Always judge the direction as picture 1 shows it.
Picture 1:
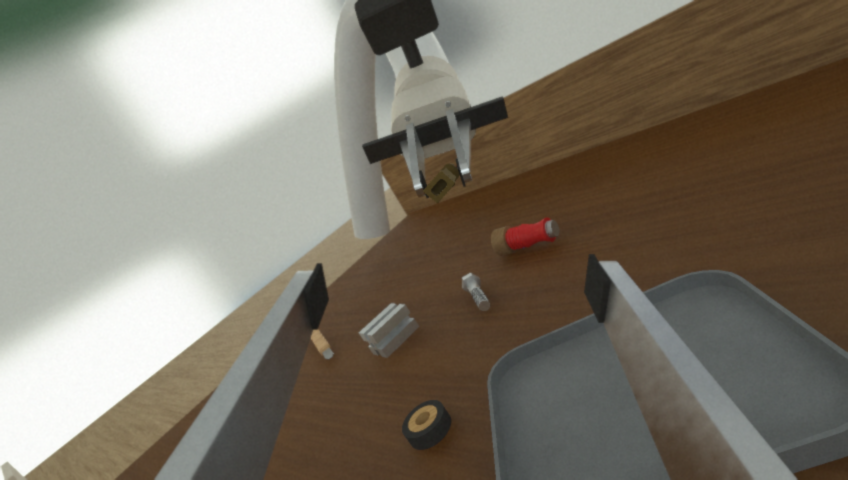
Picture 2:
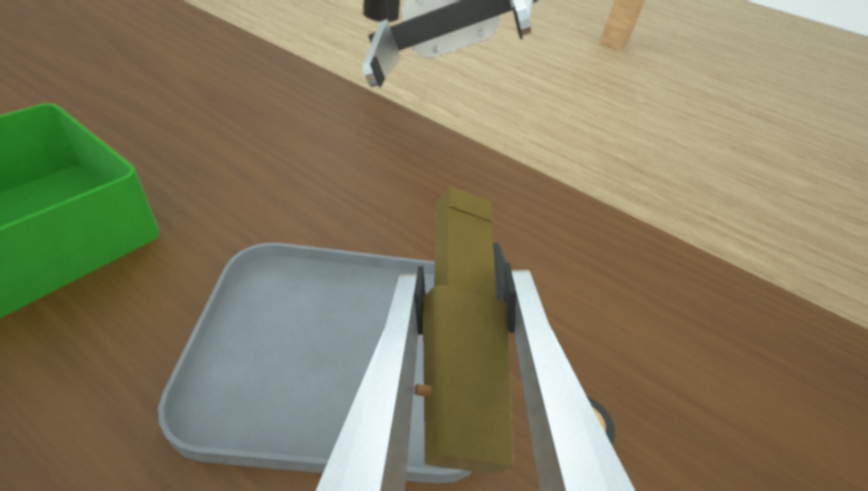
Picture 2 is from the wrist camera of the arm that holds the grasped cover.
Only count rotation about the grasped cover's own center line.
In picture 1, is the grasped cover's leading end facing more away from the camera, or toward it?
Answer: toward
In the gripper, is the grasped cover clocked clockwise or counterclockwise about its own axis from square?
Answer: counterclockwise
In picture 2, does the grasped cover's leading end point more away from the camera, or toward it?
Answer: away
